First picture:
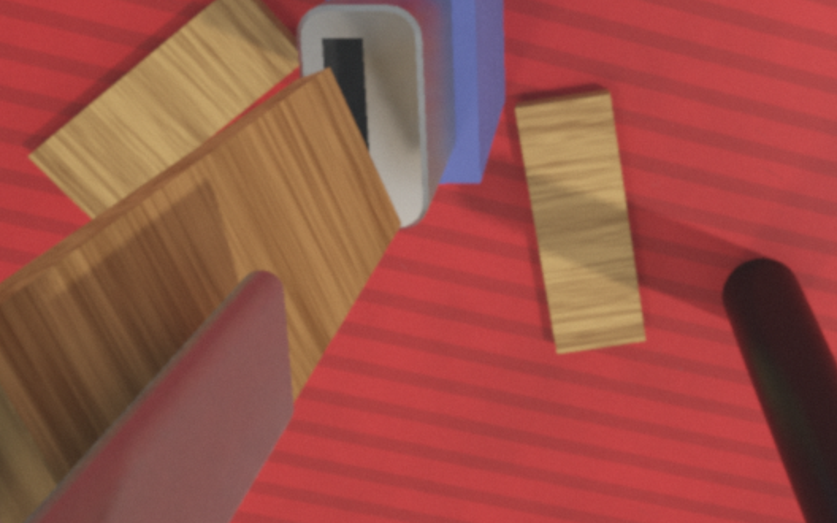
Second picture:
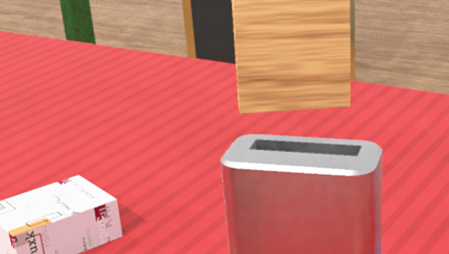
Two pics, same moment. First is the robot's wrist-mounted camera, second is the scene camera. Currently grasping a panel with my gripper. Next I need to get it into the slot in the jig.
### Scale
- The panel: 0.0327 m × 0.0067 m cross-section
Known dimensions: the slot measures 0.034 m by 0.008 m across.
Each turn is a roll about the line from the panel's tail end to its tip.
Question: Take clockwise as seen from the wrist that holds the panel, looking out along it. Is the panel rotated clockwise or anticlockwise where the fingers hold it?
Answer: anticlockwise
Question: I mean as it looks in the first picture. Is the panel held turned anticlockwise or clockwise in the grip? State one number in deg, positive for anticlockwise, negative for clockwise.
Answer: 21.1
